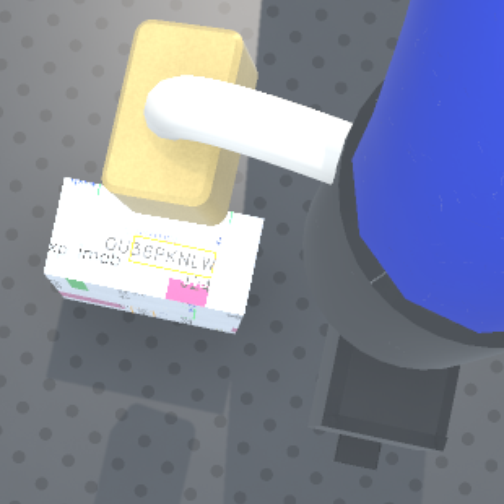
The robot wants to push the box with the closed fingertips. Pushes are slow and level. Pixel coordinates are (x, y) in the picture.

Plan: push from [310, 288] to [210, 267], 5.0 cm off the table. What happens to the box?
It slides along with almost no turn.

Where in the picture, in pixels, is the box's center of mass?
[156, 261]

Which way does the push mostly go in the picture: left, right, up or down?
left
